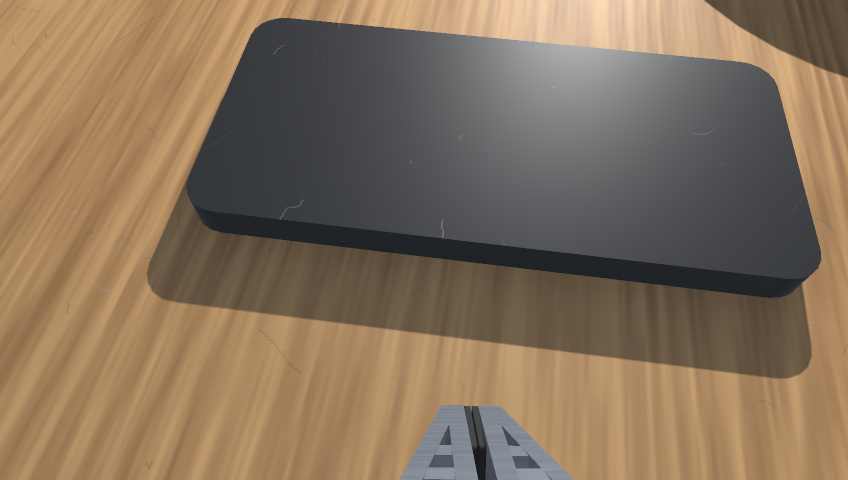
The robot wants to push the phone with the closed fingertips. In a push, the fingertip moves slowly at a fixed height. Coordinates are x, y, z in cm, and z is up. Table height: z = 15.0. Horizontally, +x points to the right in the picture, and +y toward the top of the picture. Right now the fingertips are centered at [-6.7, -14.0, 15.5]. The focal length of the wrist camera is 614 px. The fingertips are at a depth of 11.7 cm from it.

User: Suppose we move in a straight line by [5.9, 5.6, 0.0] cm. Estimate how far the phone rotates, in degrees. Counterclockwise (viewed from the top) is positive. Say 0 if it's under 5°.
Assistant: 18
